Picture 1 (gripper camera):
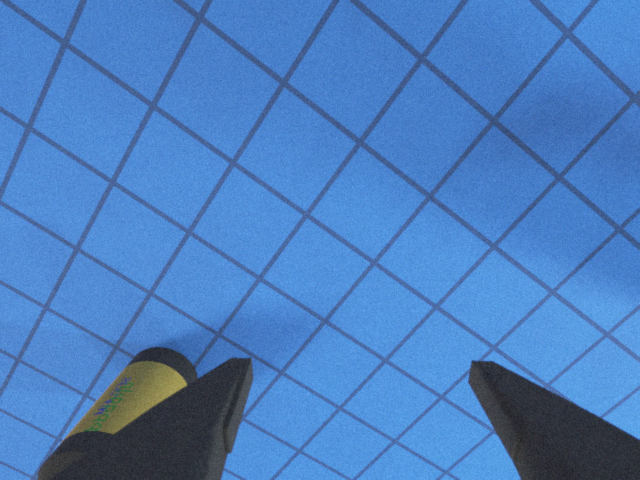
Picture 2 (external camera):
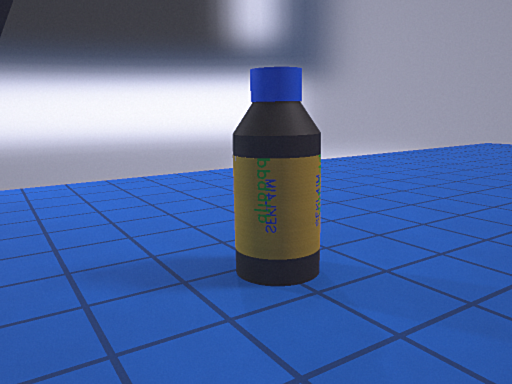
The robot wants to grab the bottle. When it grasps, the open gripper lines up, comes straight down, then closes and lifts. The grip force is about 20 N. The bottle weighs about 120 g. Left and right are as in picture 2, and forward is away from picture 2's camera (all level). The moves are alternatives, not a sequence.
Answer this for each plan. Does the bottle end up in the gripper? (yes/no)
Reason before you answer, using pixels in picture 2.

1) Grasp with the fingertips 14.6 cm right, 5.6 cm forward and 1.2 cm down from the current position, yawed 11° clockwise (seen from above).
Open fingertips: (220, 92) and (315, 88)
Their height above the table: 10.3 cm
Way in: clear.
The fingers overlap it by 1.1 cm from their tips.
Width at the pads: 2.8 cm
Once gripped, the pads press on it head-on.
Weight: about 120 g
Center of mass: (276, 188), 0.4 cm horizontally from the middle of where it's gripped
The pads can hold that.
Answer: yes

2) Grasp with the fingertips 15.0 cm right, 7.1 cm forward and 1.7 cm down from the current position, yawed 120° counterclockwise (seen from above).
Open fingertips: (262, 102) and (281, 100)
Their height above the table: 9.7 cm
Way in: a finger hits the bottle at (288, 69).
Answer: no

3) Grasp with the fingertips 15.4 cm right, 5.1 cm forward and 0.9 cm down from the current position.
Open fingertips: (226, 87) and (334, 82)
Their height above the table: 10.5 cm
Way in: clear.
The fingers overlap it by 0.8 cm from their tips.
Width at the pads: 2.7 cm
Once gripped, the pads press on it head-on.
Weight: about 120 g
Center of mass: (276, 188), 0.4 cm horizontally from the middle of where it's gripped
The pads can hold that.
Answer: yes

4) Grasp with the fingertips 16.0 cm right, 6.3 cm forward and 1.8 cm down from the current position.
Open fingertips: (239, 103) and (342, 101)
Their height above the table: 9.6 cm
Way in: clear.
The fingers overlap it by 1.7 cm from their tips.
They only catch its edge, so the first finger pushes it aside.
Answer: no

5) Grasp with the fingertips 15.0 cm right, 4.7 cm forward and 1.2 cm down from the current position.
Open fingertips: (220, 92) and (329, 88)
Their height above the table: 10.2 cm
Way in: clear.
The fingers overlap it by 1.1 cm from their tips.
Width at the pads: 2.7 cm
Once gripped, the pads press on it head-on.
Weight: about 120 g
Center of mass: (276, 188), 0.1 cm horizontally from the middle of where it's gripped
The pads can hold that.
Answer: yes

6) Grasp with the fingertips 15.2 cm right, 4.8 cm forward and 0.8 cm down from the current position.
Open fingertips: (222, 84) and (331, 79)
Their height above the table: 10.6 cm
Way in: clear.
The fingers overlap it by 0.7 cm from their tips.
Width at the pads: 2.7 cm
Once gripped, the pads press on it head-on.
Weight: about 120 g
Center of mass: (276, 188), 0.1 cm horizontally from the middle of where it's gripped
The pads can hold that.
Answer: yes
